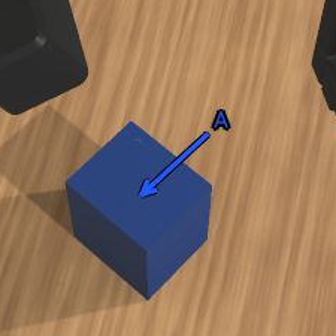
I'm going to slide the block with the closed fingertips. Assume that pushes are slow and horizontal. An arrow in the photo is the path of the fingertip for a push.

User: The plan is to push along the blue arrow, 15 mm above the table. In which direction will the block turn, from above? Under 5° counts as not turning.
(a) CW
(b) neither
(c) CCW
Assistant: c
